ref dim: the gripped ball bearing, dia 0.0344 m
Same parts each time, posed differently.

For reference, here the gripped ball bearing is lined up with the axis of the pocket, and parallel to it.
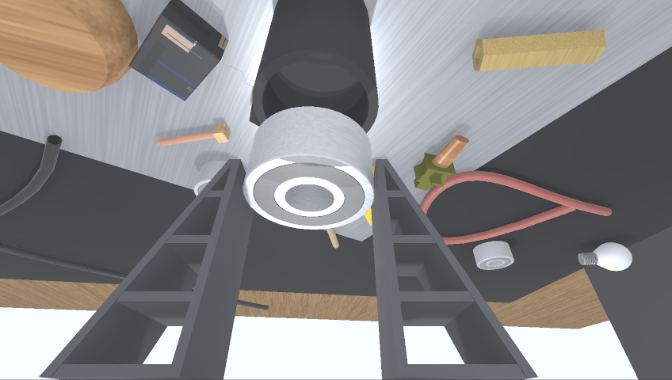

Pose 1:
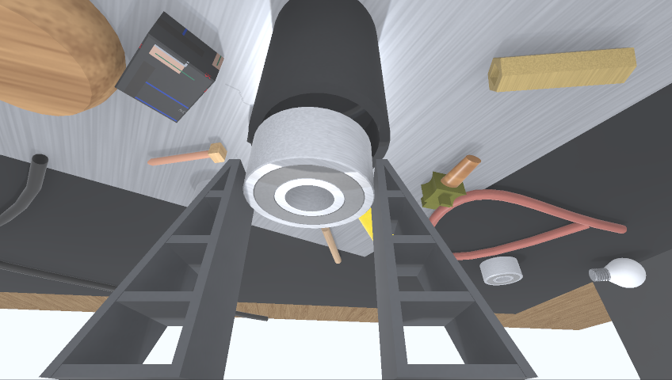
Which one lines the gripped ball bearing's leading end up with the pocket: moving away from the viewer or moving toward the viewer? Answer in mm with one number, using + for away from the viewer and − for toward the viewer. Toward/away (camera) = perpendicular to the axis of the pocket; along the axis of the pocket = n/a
-1.2
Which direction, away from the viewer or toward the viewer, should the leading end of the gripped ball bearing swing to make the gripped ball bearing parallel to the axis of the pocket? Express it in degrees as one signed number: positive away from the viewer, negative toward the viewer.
2

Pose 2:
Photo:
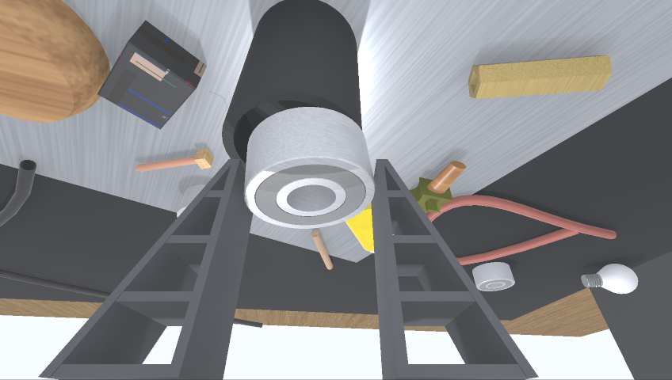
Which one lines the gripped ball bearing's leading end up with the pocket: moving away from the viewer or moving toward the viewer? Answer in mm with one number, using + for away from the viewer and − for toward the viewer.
1.6
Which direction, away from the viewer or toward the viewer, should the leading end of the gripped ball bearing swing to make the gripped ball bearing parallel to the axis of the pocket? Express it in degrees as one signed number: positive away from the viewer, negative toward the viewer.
2

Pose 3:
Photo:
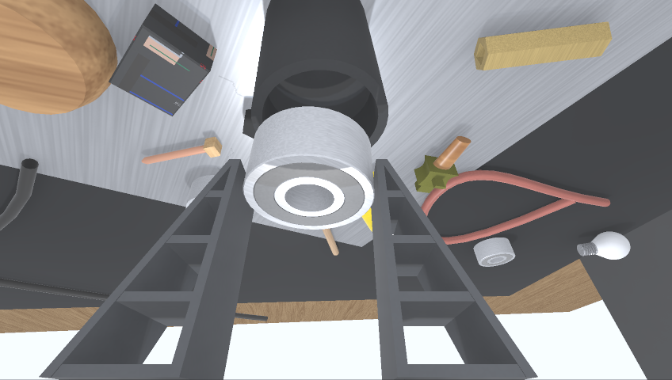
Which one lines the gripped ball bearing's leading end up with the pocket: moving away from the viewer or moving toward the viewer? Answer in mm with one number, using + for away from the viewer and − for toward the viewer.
-3.1

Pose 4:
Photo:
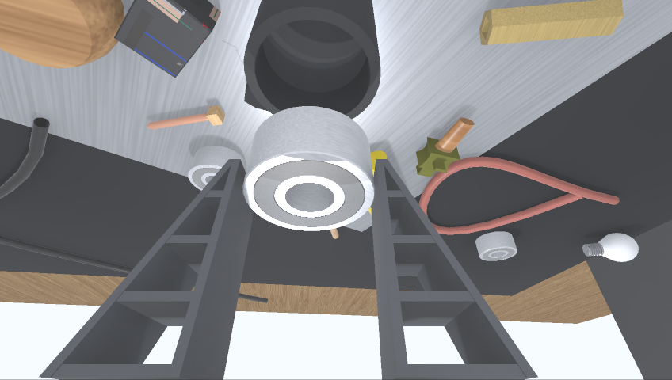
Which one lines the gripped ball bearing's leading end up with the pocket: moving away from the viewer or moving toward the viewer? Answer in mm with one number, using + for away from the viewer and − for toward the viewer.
-10.7
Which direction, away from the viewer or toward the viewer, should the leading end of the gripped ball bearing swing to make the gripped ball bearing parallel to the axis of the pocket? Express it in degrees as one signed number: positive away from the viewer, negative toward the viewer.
-3
